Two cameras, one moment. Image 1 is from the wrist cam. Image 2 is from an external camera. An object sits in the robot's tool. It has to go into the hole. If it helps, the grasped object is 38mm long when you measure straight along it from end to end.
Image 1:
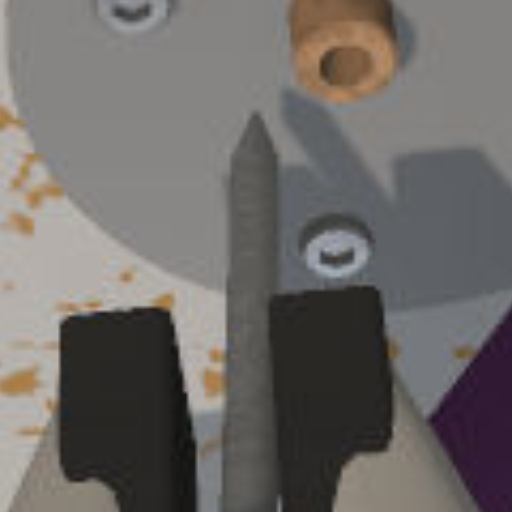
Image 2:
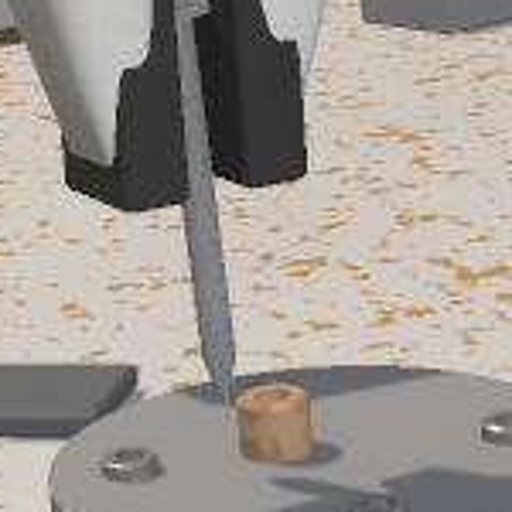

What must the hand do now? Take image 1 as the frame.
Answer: Tilt the object's back end 3° to the right, pivoting on its tip. Move the object 6 mm to the right and 2 mm nearer to the camera. Then push it straight in.
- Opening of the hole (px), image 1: [346, 65]
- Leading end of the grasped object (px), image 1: [256, 113]
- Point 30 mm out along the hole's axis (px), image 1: [388, 414]
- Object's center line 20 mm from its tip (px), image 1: [252, 338]
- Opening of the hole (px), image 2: [272, 395]
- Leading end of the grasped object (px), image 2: [225, 404]
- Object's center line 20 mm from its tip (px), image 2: [197, 195]
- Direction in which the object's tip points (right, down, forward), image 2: [0.13, 0.96, 0.23]
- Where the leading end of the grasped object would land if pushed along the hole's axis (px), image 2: [226, 416]
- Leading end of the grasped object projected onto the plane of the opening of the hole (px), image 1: [255, 102]

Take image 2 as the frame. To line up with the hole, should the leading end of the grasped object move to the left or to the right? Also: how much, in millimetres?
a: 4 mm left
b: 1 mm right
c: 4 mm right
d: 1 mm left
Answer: c
